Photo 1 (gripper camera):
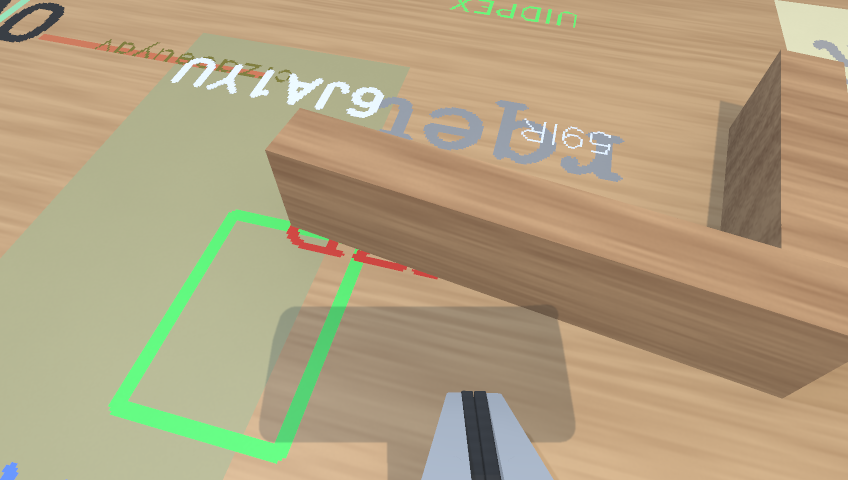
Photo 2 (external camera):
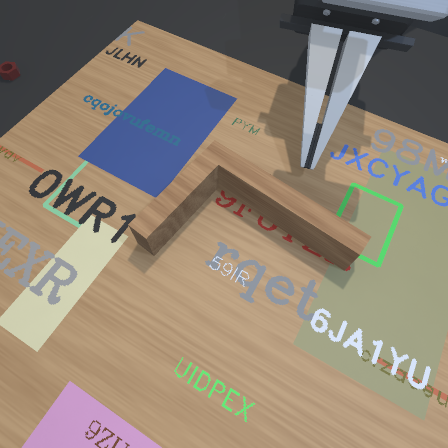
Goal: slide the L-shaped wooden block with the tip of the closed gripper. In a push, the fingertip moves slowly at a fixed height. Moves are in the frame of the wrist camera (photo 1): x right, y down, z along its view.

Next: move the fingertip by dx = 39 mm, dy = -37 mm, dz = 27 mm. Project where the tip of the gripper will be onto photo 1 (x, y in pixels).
(614, 227)

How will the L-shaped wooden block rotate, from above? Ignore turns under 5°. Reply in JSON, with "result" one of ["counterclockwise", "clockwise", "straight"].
{"result": "straight"}
